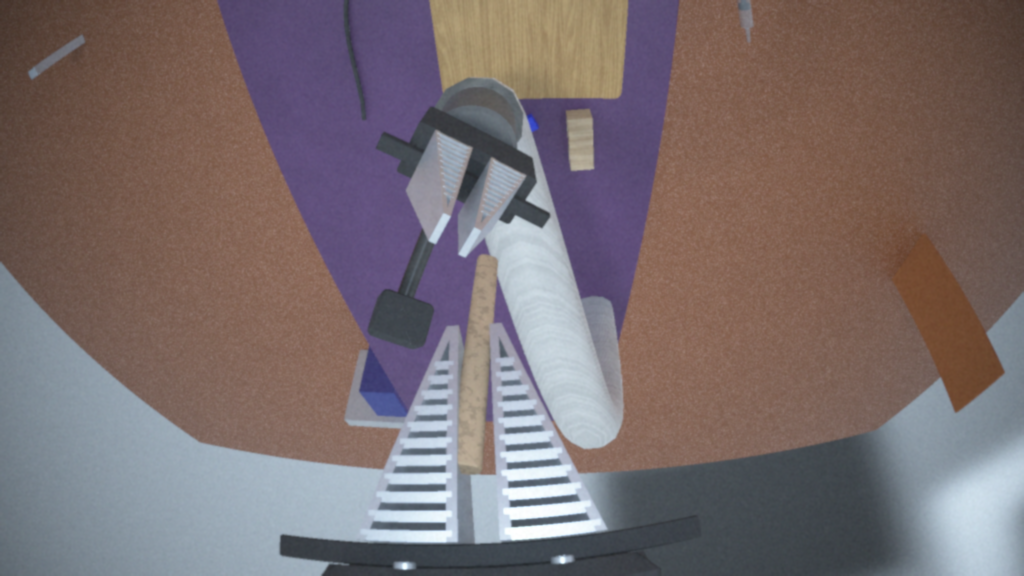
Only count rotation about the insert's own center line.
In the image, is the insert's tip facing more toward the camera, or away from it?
away

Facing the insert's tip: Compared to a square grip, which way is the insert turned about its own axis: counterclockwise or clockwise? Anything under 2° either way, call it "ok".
counterclockwise
